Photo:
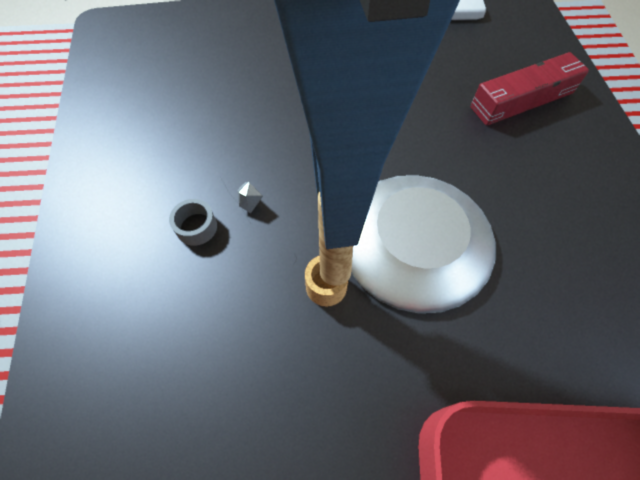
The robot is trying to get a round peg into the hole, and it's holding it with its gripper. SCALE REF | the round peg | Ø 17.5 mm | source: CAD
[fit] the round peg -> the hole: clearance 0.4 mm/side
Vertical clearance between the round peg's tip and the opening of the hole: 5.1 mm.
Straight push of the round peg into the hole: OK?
Not yet. Swing the round peg's upper end 7° toward the viewer, pivoting on its tip. Shift the round peg 4.9 mm to the left and 1.3 mm away from the viewer. Then push it straight in.
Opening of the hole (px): (326, 274)
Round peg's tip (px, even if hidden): (335, 273)
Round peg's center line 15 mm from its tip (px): (335, 259)
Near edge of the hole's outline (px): (325, 289)
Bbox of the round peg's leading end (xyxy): [323, 263, 347, 284]
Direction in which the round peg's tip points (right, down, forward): [0.02, 0.54, 0.84]
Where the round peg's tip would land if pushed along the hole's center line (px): (335, 277)
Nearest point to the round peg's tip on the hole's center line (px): (327, 270)
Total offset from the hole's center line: 5.0 mm
